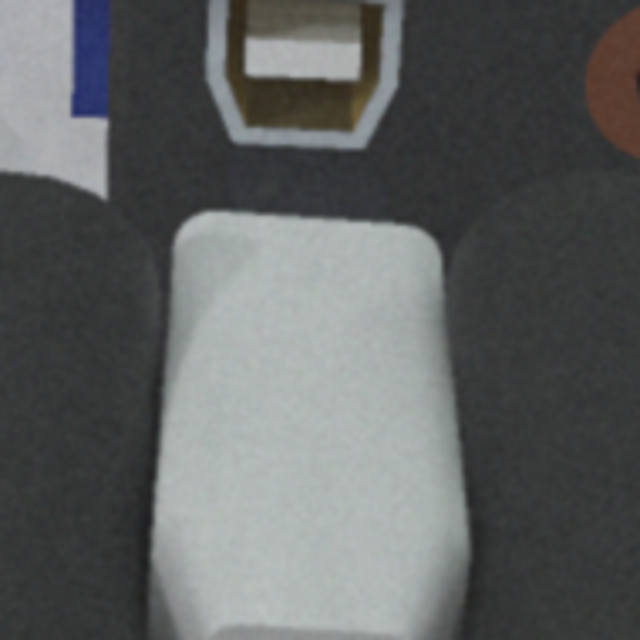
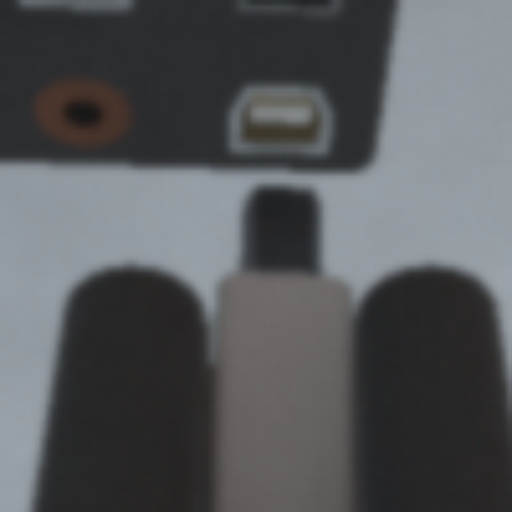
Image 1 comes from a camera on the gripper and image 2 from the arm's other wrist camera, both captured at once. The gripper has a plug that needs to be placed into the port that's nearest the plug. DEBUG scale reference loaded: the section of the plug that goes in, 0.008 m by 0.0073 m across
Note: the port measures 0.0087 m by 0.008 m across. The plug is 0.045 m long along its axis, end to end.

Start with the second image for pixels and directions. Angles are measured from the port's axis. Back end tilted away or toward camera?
away

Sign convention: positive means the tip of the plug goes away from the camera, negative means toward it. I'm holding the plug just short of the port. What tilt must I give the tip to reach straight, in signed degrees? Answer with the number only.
2

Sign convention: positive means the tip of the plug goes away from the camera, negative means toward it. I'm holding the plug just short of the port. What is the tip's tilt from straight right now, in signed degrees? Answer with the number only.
-2

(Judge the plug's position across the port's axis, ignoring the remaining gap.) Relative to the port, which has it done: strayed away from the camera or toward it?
toward
